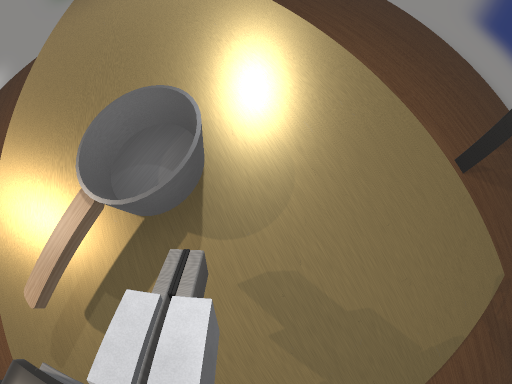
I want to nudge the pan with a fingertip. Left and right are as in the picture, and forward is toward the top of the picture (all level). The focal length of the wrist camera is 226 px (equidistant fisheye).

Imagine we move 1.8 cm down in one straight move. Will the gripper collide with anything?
No

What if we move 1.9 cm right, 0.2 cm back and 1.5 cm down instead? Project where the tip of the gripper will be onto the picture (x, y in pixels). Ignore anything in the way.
(222, 267)

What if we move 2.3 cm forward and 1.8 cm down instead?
(198, 233)

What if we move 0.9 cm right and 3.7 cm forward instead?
(207, 207)

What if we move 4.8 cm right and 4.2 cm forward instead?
(264, 201)

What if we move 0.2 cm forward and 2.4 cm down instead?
(198, 261)
